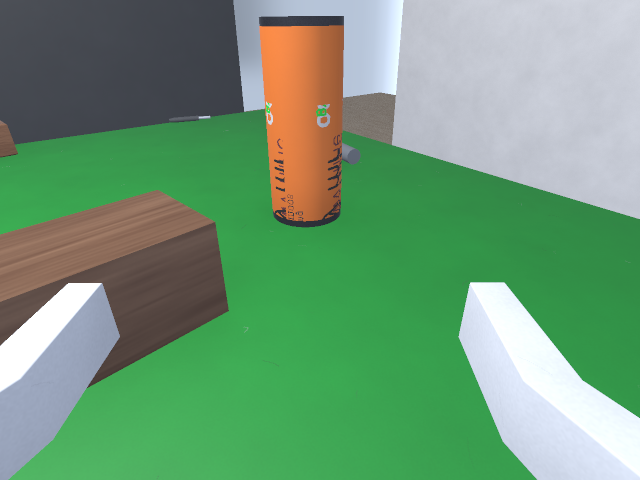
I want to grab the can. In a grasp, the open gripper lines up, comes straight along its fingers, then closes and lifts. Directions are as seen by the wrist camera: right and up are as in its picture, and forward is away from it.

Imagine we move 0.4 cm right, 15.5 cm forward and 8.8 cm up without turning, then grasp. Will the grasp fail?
Yes.
